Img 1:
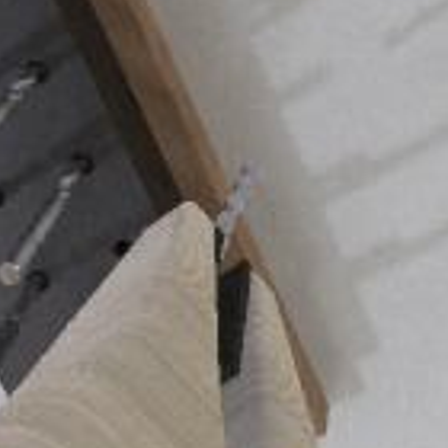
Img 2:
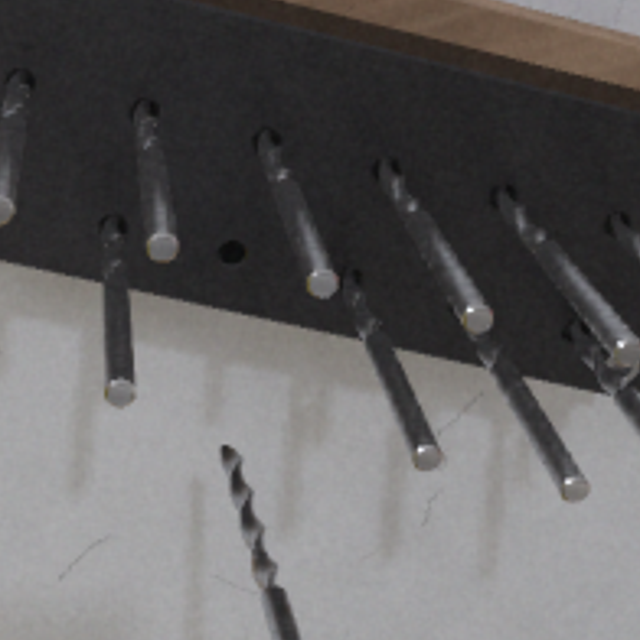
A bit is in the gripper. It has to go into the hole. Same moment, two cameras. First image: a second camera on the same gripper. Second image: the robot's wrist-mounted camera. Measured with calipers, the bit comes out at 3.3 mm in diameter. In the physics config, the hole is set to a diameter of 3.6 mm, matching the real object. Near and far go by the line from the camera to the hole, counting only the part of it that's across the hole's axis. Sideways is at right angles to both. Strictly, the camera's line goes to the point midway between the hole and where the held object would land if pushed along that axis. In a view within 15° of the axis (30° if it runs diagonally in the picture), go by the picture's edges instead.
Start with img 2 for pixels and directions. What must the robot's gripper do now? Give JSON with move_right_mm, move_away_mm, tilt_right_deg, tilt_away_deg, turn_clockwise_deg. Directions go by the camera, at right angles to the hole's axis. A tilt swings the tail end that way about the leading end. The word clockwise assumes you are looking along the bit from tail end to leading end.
{"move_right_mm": 6.1, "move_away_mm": -28.9, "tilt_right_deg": -3, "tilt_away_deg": 1, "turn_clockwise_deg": 0}
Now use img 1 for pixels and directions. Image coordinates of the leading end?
(255, 165)
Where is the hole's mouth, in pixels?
(124, 251)
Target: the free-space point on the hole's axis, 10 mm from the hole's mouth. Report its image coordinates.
(112, 275)
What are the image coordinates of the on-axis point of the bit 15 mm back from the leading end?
(239, 196)
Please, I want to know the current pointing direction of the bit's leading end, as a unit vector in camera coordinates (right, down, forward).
[0.11, -0.40, 0.91]
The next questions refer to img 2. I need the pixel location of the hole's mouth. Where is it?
(232, 254)
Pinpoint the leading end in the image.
(230, 452)
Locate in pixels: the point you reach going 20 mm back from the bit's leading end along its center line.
(254, 533)
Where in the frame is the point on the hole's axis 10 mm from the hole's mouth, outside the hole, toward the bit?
(240, 285)
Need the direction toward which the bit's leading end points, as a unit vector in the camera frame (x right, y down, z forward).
[-0.10, -0.23, 0.97]
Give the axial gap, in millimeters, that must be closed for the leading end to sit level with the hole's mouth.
2.8 mm
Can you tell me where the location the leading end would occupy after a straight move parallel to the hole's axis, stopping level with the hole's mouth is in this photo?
(228, 441)
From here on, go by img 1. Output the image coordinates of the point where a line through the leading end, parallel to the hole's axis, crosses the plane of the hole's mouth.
(257, 160)
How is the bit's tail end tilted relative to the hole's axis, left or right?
left
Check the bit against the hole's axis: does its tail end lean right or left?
left
